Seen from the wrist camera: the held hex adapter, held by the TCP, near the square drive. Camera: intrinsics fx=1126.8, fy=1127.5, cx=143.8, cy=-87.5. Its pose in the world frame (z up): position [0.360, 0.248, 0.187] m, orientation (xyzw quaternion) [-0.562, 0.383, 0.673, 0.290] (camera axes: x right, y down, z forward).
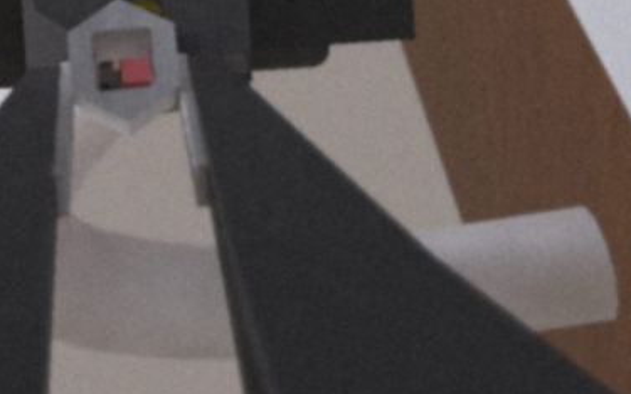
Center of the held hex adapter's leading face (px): (125, 84)
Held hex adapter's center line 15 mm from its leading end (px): (124, 69)
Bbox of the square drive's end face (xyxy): [119, 34, 167, 82]
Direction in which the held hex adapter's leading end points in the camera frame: [-0.01, 0.26, 0.96]
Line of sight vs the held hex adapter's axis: 7°
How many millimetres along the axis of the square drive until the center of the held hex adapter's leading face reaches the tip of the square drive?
Can't tell exactly when looking along the axis: probably 4 to 21 mm. A side view would help.
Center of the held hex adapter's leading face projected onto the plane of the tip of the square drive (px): (125, 77)
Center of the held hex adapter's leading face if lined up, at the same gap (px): (144, 64)
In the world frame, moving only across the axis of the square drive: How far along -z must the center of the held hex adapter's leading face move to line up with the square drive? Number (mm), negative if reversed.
3.1
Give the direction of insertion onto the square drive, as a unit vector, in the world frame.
[-0.57, 0.82, 0.10]
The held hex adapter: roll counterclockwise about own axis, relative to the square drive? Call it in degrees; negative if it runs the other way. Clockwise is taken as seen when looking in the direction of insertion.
1
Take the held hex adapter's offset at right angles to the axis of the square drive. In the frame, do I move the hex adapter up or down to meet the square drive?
up
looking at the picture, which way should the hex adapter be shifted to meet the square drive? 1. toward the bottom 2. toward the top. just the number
2
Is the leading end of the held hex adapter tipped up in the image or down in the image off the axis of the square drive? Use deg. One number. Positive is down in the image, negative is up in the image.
13
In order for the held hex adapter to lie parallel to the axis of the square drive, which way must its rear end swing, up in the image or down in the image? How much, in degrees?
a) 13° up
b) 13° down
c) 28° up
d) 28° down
b
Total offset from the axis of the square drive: 3.7 mm
